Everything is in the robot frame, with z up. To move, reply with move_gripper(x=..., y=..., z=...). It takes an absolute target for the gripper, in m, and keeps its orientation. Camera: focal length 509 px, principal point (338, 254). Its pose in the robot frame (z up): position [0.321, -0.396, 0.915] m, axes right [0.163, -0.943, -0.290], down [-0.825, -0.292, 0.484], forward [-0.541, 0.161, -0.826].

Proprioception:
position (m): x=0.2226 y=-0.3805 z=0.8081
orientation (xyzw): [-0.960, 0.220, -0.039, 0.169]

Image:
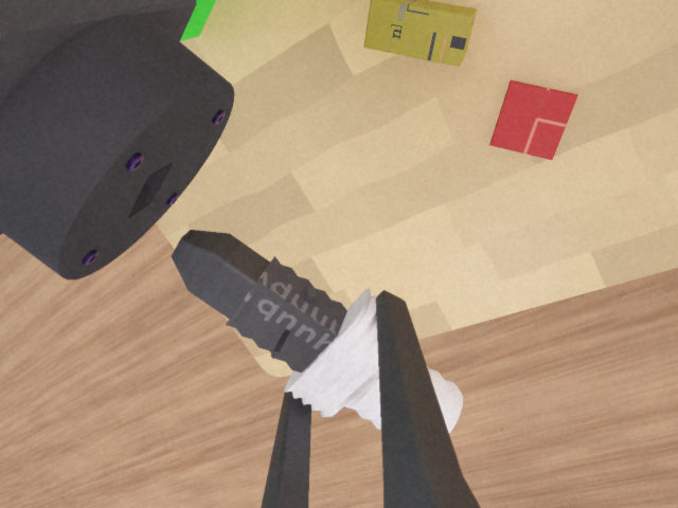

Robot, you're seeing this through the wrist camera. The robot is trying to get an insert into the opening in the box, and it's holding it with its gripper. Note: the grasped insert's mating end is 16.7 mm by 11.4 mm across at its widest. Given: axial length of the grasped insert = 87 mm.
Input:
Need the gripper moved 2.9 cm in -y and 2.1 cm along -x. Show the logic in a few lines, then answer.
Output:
Now at x=0.2226 y=-0.3805 z=0.8081
Move by x=-0.0210 y=-0.0290 z=0.0000
x: 0.2226 - 0.0210 = 0.2016
y: -0.3805 - 0.0290 = -0.4095
z: 0.8081 + 0.0000 = 0.8081
=> move_gripper(x=0.2016, y=-0.4095, z=0.8081)
